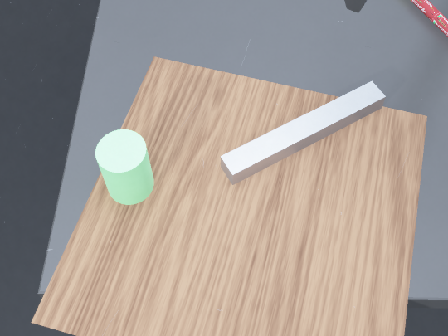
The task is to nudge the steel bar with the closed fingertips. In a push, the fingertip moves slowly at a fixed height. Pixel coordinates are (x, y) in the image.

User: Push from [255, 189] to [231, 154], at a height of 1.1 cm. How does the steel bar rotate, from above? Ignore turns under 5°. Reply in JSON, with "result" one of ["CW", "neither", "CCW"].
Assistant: {"result": "CW"}
